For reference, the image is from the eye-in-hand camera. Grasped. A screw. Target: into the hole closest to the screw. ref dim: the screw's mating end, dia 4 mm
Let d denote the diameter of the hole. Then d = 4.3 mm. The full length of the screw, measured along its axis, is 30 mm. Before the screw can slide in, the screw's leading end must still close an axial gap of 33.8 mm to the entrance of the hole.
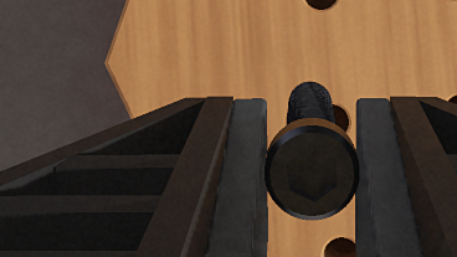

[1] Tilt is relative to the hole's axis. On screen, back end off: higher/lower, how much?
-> Lower, 9°
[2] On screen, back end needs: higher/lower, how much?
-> Higher, 9°
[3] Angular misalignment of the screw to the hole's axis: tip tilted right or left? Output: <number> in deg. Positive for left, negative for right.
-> 3
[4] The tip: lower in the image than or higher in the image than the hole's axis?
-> higher
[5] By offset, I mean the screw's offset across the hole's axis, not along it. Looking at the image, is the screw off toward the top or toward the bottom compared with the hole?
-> It's off toward the top of the image.
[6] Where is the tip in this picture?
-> (309, 102)
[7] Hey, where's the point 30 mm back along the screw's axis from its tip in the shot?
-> (312, 174)
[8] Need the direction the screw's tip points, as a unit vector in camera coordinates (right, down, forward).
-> [0.00, -0.03, 1.00]
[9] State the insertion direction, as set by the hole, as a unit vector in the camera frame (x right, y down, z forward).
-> [0.06, 0.12, 0.99]
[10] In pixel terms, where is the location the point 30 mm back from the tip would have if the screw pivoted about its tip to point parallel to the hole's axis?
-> (284, 102)
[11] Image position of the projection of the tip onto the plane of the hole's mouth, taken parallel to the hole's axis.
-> (325, 101)
